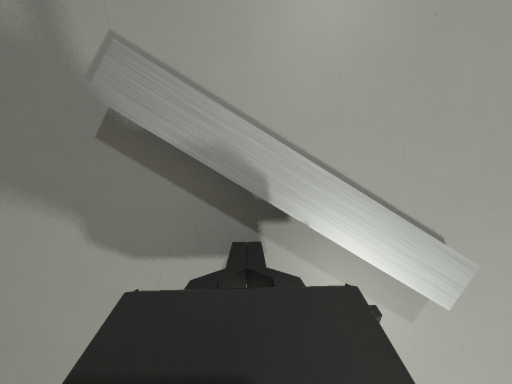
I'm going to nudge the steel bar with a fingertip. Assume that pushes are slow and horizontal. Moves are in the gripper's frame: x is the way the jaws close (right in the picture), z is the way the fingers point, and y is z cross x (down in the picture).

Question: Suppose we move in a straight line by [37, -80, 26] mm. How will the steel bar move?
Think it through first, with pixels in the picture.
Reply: The push goes from [247, 251] to [300, 127].
In the picture, it goes mostly up.
The center of mass is at [290, 183].
The push's line passes left of the center of mass.
Pushing up, left of the center of mass, turns it clockwise.
Answer: It slides, and turns clockwise by about 20° (seen from above).

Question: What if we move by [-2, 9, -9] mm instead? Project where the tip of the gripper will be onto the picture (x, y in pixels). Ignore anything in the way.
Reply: [244, 271]

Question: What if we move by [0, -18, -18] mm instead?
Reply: [245, 246]
